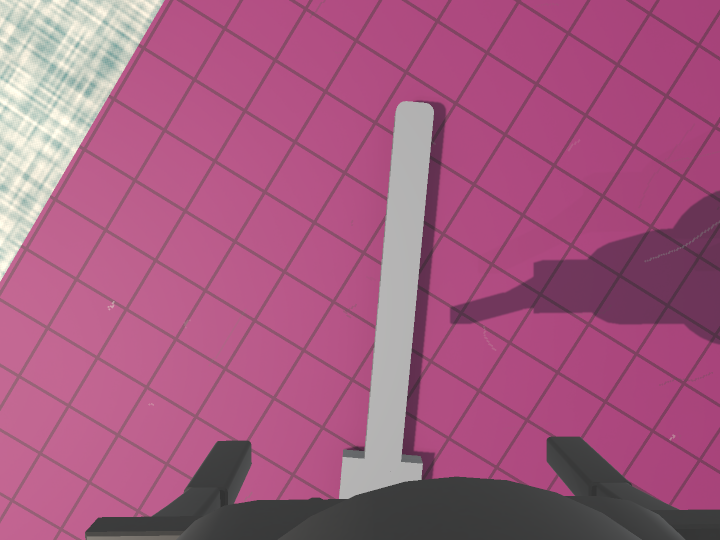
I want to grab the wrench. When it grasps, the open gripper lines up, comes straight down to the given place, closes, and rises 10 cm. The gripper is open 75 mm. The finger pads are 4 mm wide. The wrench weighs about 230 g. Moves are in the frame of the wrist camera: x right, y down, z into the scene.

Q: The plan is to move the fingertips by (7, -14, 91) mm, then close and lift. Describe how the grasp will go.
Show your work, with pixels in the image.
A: Open fingertips: (308, 350) and (495, 348)
Their height above the table: 16 mm
Way in: clear.
Between the pads: nothing. They close 7 mm short of it.
Answer: The fingers miss it, and close on air.
